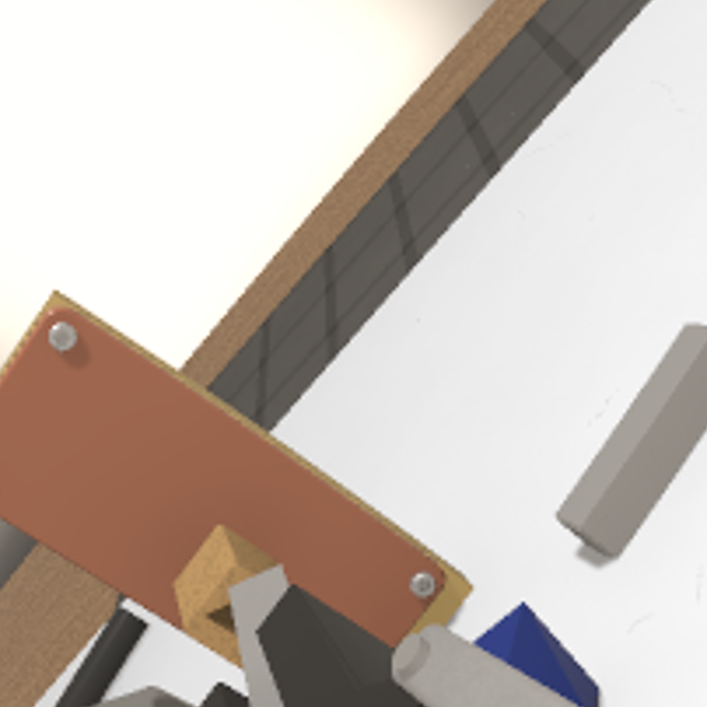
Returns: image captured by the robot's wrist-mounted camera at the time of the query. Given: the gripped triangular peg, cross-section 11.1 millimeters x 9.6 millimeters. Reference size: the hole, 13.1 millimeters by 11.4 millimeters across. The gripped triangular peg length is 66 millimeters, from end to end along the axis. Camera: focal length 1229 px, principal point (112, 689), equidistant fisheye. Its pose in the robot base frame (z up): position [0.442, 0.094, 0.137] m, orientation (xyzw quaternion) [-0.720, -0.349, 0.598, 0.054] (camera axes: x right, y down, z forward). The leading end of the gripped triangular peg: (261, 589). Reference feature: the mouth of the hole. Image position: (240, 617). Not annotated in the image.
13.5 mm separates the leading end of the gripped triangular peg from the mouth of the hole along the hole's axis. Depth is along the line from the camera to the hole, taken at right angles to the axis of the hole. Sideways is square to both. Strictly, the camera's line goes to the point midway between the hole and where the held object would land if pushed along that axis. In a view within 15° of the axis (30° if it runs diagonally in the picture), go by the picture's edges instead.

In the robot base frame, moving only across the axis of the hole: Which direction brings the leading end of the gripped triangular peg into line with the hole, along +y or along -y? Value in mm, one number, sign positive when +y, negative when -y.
-10

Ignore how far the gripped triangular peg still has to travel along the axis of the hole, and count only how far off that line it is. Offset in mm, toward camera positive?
10 mm

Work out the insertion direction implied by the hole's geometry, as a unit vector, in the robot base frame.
[-1.00, 0.00, 0.00]

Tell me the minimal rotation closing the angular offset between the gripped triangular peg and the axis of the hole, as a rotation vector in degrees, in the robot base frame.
[0, 6, -1]

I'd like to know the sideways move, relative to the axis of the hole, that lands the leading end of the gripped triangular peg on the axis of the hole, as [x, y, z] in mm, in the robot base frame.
[0.0, -10.3, -5.0]

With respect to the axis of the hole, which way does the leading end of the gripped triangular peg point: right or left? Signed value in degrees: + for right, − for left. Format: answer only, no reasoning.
3

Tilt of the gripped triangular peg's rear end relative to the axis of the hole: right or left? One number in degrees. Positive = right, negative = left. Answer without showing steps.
-3
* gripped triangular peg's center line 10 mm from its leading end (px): (265, 606)
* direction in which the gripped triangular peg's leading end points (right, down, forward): [0.03, -0.38, 0.92]
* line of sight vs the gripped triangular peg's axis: 18°
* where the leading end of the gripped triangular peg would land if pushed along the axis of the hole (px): (250, 565)
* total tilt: 6°
